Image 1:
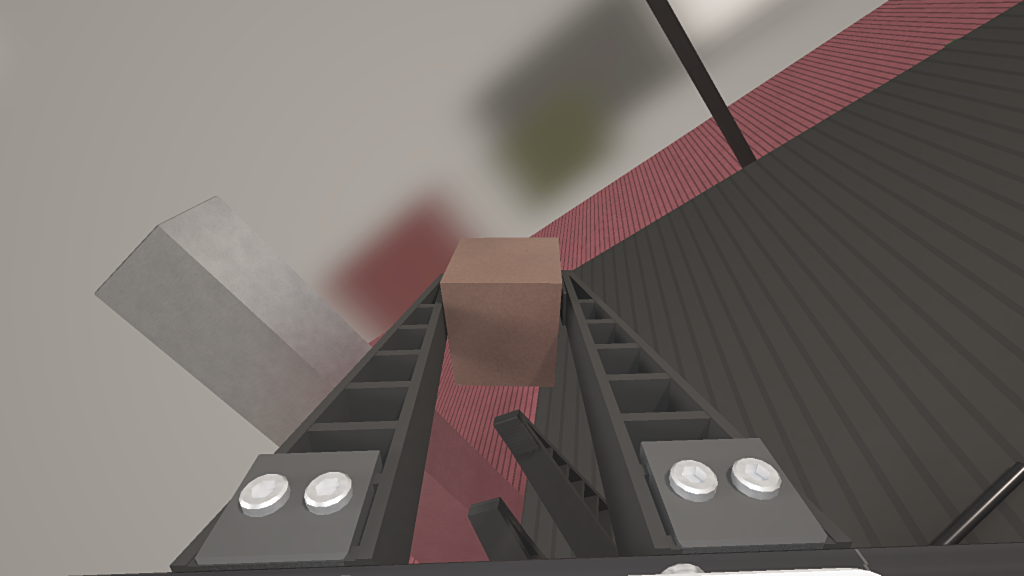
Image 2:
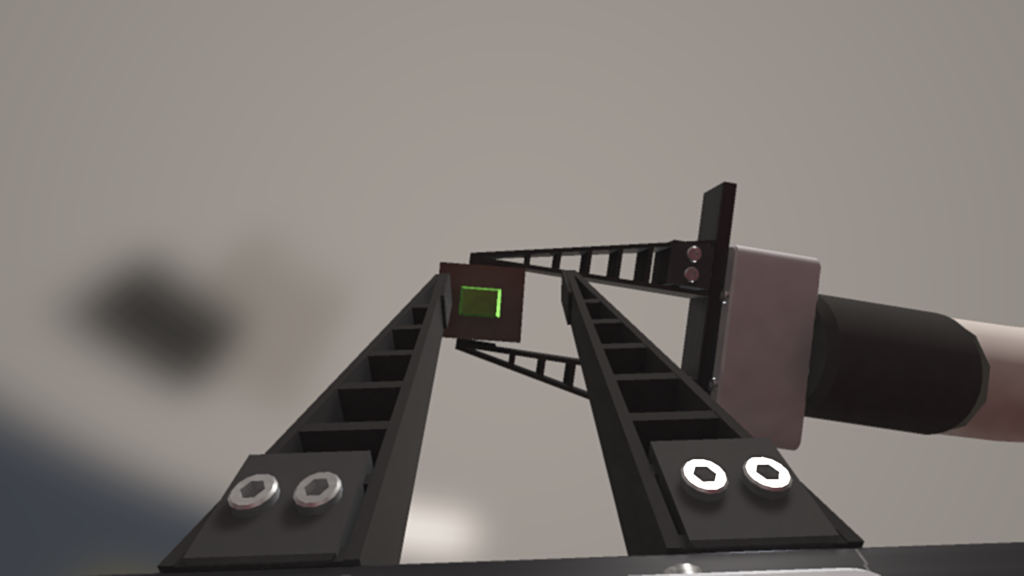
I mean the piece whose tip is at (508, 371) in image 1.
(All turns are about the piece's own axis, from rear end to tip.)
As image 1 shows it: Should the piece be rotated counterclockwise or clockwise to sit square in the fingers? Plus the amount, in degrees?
Counterclockwise, 5°
